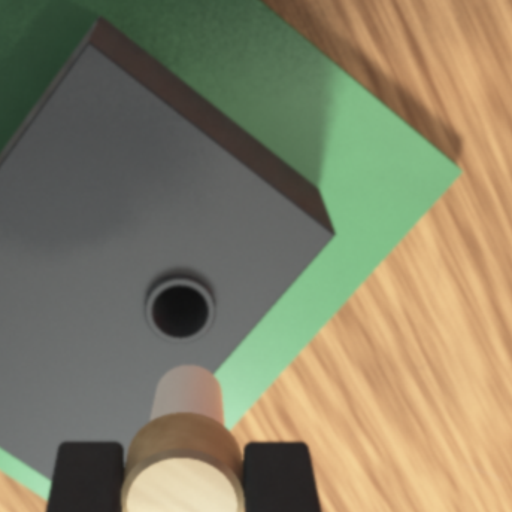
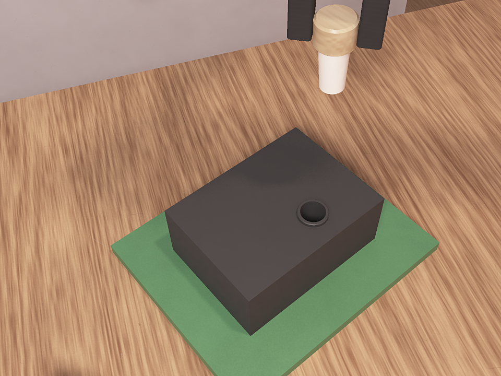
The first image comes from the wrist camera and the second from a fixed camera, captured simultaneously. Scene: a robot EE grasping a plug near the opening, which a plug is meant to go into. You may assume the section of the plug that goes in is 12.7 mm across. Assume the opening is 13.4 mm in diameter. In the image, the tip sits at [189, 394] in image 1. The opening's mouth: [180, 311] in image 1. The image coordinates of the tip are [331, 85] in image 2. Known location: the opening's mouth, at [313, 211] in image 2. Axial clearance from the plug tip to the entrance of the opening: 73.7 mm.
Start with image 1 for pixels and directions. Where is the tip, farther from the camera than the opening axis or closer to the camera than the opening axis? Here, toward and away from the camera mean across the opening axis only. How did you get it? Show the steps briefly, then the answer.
Image 1: tip at [189, 394], opening at [180, 311]
Image 2: tip at [331, 85], opening at [313, 211]
Let g be the gap along the axis, d the offset away from image 1's camera, and s the offset to the right in image 1
s ≈ 1.7 mm
In image 1 it looks 14.1 mm out along the axis: 0.37 g + 0.93 d - 0.01 s = 14.1
In image 2 it looks 55.0 mm out along the axis: 0.6 g - 0.8 d - 0.06 s = 55.0
Solving: g = 73.2 mm, d = -14.0 mm
=> closer
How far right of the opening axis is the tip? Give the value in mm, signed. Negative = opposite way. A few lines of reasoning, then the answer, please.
Tip at [189, 394], opening at [180, 311]
Gap along the axis ≈ 73.7 mm
Pushed straight in, it lands at [187, 253]
Its miss has a component of 7.6 px right
Scale that way ≈ 4.38 px/mm
Offset = 7.6 / 4.38 = 1.7 mm
=> 1.7
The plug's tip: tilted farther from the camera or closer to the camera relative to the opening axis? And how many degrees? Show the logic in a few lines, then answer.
If it were straight, the plug would be seen about 26° from end-on
It's seen about 27° from end-on
Its back end leans 27 - 26 = 1° farther from the camera, so its tip points closer to the camera
=> 1° closer
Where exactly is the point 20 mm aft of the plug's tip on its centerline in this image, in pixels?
[185, 452]
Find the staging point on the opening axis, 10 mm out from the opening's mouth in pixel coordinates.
[180, 328]
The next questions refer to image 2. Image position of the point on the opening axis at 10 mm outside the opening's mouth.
[314, 199]
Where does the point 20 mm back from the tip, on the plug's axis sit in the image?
[334, 48]
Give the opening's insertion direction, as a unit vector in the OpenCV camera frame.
[0.02, 0.62, 0.78]
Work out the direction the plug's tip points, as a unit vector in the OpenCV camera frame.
[0.06, 0.61, 0.79]
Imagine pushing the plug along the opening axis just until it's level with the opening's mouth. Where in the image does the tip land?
[320, 191]
